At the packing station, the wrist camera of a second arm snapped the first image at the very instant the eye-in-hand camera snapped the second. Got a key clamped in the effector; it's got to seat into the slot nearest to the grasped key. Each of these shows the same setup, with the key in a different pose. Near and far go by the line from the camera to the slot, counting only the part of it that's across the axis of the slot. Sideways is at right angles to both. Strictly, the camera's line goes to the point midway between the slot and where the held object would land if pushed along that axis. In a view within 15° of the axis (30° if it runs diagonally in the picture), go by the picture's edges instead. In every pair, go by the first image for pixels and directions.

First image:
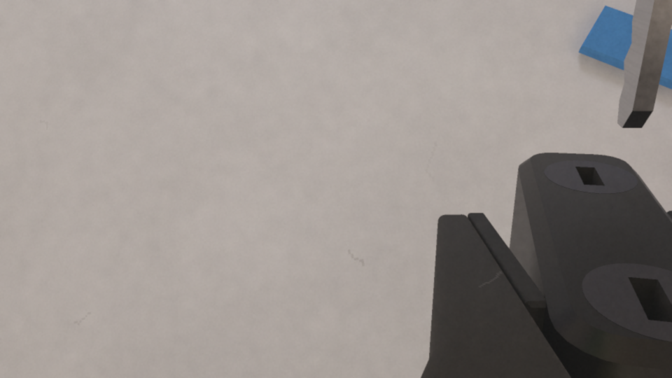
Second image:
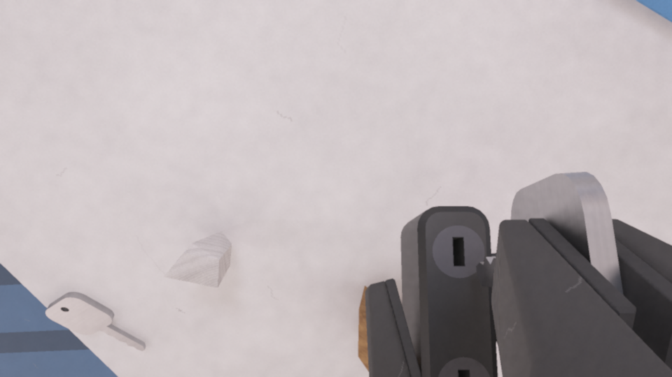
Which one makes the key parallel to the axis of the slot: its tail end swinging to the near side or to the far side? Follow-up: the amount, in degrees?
0°
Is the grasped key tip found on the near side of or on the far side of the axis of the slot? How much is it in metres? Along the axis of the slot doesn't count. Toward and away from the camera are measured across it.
Near side, 0.0038 m
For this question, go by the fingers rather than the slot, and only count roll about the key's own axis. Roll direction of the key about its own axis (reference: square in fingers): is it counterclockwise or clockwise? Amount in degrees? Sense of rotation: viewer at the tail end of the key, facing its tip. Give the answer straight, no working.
Counterclockwise, 3°

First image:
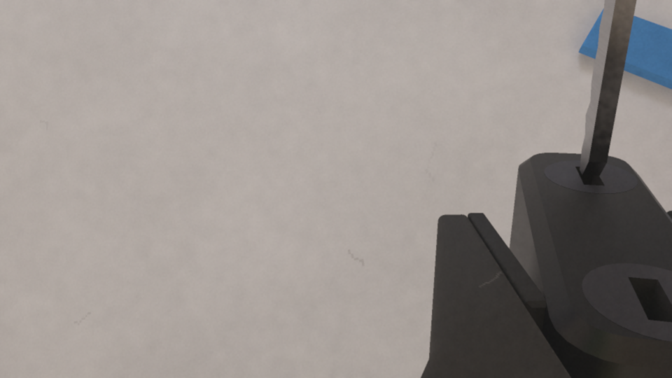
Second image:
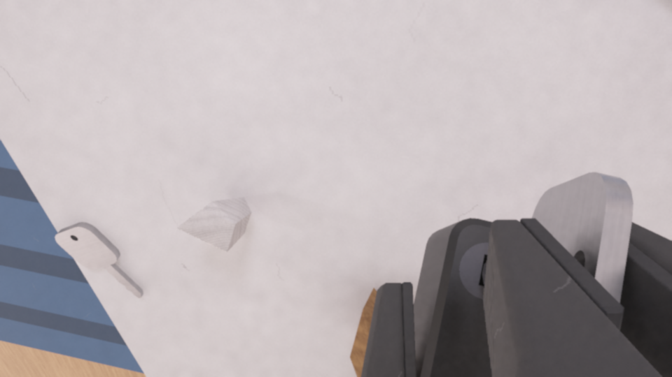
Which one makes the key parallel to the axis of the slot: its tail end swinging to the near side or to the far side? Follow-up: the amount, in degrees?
0°
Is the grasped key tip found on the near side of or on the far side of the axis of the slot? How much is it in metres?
Far side, 0.0002 m
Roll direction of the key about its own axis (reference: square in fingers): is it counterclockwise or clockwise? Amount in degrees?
Clockwise, 14°
